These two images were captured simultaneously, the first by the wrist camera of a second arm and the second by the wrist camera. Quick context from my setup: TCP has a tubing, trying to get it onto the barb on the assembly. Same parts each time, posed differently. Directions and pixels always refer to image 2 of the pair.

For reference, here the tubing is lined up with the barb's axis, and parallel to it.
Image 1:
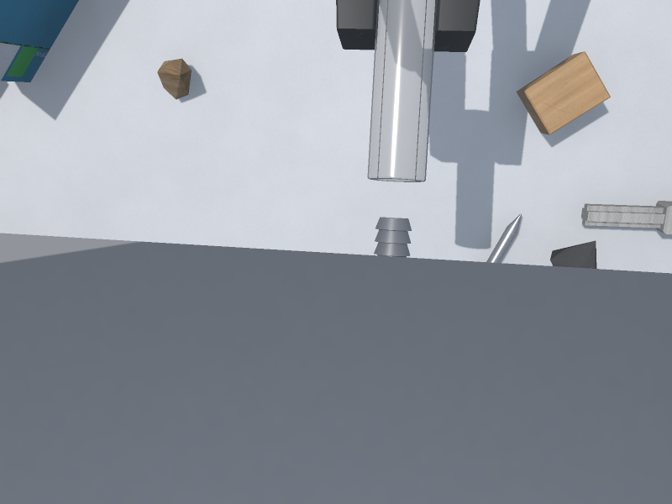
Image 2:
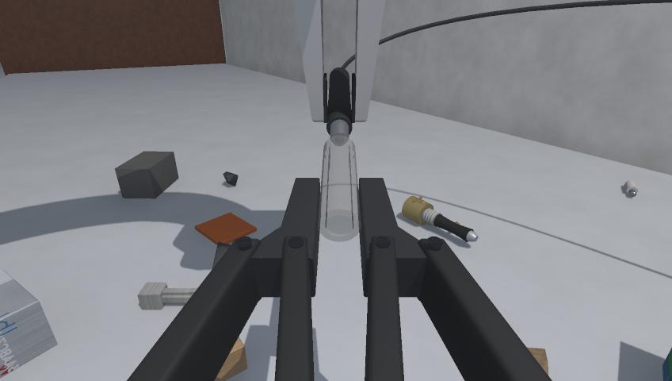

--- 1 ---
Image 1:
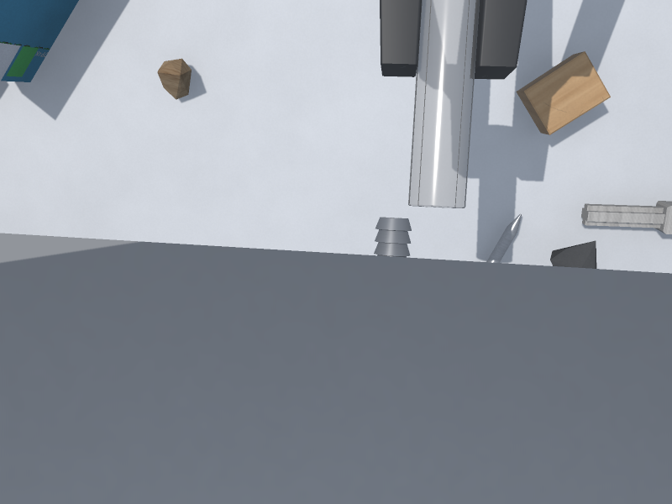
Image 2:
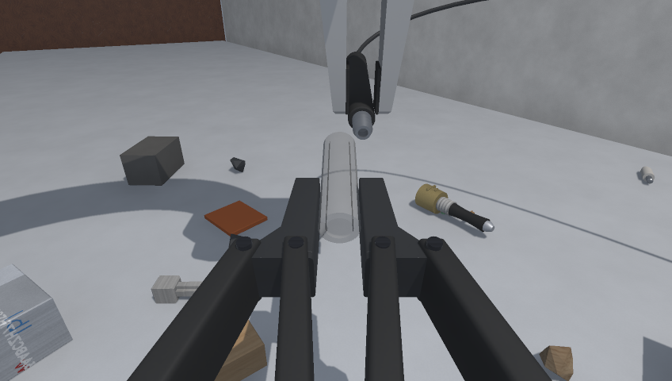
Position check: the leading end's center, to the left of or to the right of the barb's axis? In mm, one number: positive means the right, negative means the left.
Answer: -11.3

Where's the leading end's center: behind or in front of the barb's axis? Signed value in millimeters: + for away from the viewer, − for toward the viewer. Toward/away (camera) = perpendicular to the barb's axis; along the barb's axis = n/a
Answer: 4.1

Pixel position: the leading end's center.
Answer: [339, 145]

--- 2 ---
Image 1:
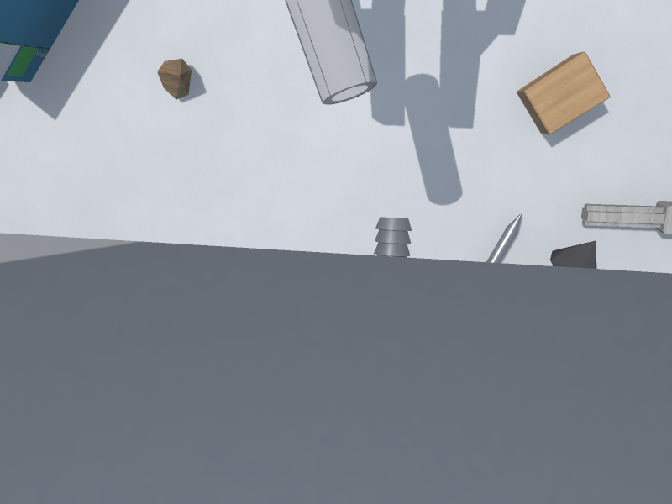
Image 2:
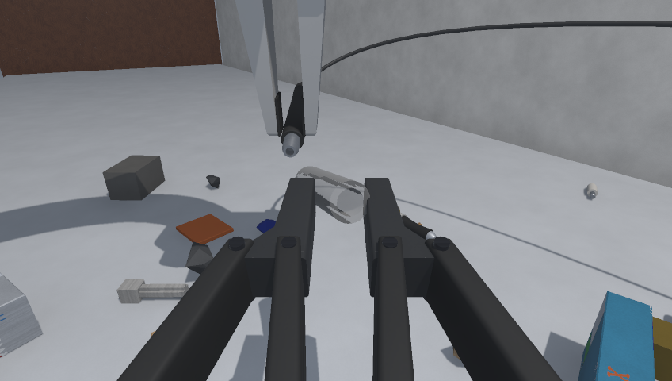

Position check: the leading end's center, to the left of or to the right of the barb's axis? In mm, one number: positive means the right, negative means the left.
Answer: 12.7

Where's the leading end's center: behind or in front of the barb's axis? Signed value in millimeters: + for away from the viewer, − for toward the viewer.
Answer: -4.0

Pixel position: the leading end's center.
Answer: [309, 181]

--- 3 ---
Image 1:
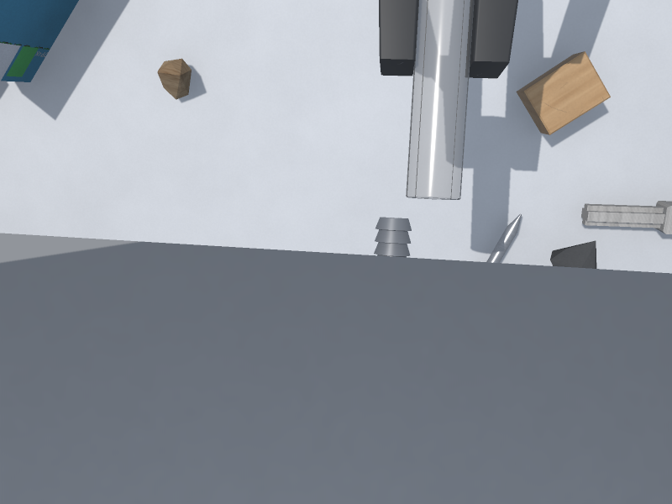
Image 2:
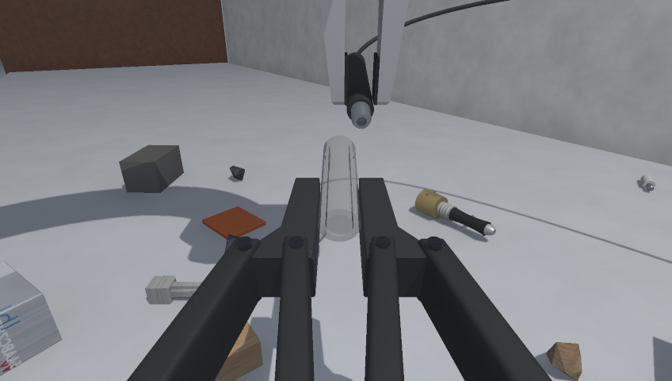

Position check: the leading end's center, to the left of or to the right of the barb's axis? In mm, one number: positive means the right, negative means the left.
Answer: -11.2

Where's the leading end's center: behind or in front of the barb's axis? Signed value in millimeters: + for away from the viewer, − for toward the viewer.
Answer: 10.8

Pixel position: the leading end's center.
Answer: [339, 149]

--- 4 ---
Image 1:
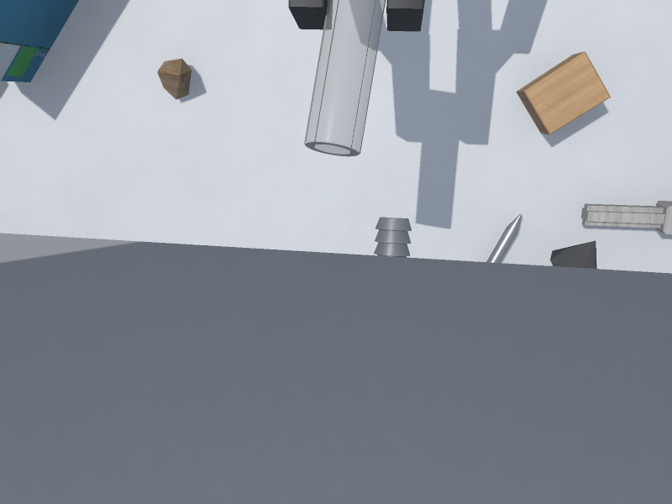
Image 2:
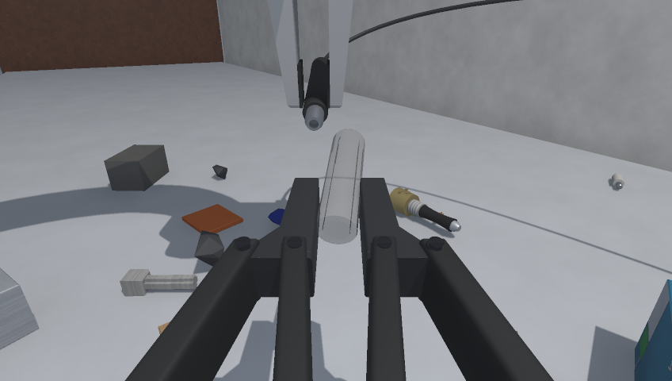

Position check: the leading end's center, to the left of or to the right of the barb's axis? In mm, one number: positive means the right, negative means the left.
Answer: 17.3

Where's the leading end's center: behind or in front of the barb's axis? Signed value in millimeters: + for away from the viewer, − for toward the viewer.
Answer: 0.3

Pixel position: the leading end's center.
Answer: [348, 142]

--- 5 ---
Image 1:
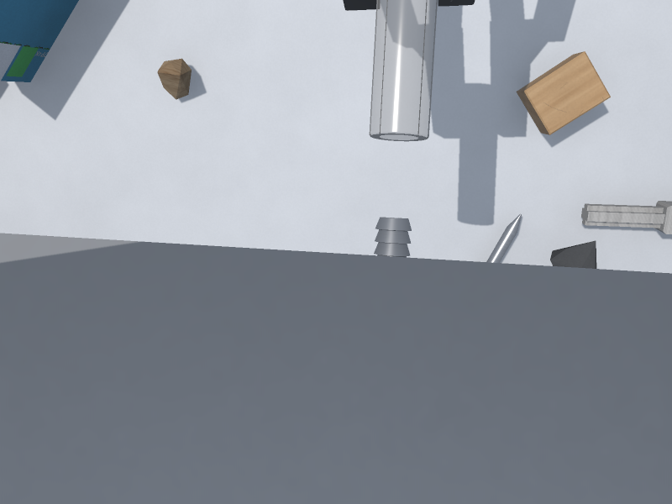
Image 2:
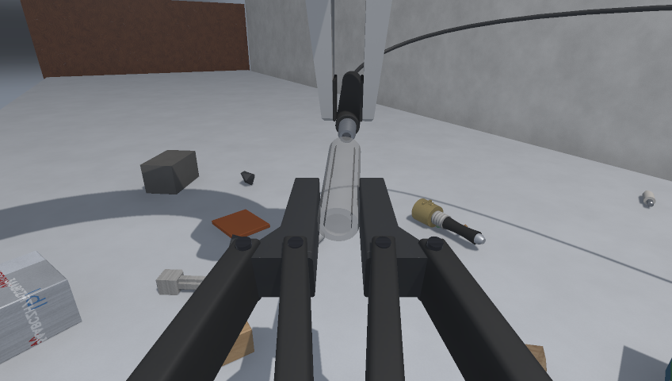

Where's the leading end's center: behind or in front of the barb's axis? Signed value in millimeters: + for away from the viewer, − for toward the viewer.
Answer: -2.5

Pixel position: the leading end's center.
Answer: [344, 150]
